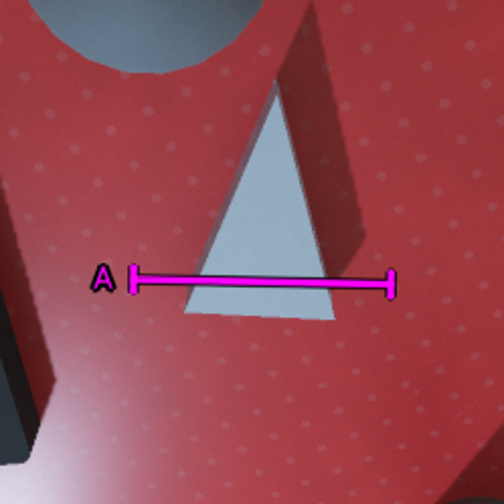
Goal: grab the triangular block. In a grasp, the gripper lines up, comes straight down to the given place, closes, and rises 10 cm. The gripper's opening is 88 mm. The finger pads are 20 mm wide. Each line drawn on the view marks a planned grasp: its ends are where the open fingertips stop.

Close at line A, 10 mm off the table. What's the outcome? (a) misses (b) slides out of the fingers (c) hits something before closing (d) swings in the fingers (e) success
e
